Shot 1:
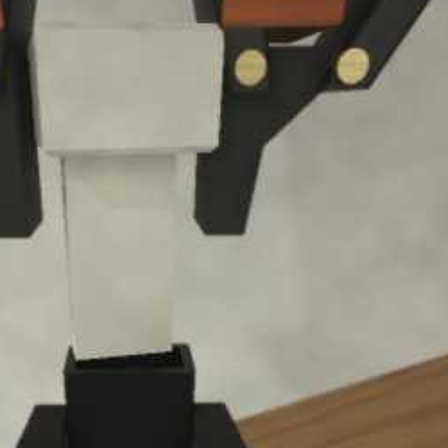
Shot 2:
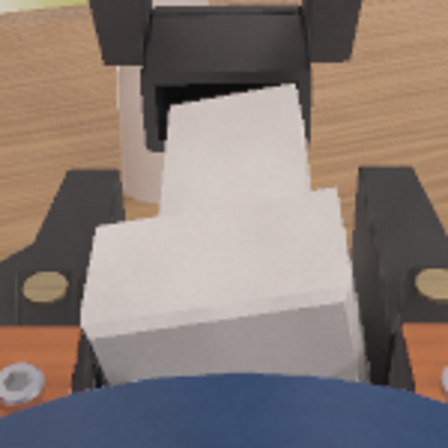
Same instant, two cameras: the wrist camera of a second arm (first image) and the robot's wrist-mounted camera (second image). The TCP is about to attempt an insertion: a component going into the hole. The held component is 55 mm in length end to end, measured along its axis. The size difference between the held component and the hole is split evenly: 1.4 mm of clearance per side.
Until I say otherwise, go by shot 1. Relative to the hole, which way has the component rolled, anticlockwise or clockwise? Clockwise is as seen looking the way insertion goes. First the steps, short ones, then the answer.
Across its tip, its midline runs from (73, 352) to (166, 343)
Matched to the hole, that would run from (73, 348) to (168, 347)
So it's rolled about 11° anticlockwise
Answer: anticlockwise
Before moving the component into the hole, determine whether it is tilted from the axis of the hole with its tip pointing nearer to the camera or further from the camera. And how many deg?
0°
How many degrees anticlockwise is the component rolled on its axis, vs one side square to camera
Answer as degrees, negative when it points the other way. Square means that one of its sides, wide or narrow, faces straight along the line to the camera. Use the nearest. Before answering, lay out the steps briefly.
Across its tip, its midline runs from (73, 352) to (166, 343)
Square to the camera, that would run from (73, 348) to (168, 347)
So it's rolled about 10° anticlockwise
Answer: 10
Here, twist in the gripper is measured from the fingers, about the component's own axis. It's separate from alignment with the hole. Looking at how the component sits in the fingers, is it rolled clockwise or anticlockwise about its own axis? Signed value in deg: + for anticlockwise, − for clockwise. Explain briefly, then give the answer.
Across its tip, its midline runs from (73, 352) to (166, 343)
Square in the fingers, that would run from (73, 348) to (168, 347)
So it's rolled about 11° anticlockwise
Answer: 11
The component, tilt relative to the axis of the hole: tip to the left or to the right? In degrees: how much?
0°
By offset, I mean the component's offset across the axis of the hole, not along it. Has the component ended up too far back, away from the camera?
No
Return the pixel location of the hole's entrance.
(129, 357)
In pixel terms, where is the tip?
(120, 347)
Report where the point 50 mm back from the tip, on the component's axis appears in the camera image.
(115, 70)
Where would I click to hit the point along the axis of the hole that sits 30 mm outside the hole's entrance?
(127, 211)
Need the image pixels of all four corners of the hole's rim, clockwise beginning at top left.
(78, 348), (179, 347), (184, 367), (74, 369)
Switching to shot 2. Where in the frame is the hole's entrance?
(226, 112)
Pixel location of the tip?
(237, 115)
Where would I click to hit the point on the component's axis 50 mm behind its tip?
(240, 365)
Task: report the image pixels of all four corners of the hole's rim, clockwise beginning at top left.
(154, 84), (298, 82), (296, 139), (158, 140)
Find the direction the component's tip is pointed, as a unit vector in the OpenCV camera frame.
[0.02, -0.58, 0.82]
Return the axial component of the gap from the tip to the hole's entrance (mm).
2.8 mm
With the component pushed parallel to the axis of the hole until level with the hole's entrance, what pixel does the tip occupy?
(237, 106)
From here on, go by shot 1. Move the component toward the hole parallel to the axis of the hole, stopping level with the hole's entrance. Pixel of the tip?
(121, 360)
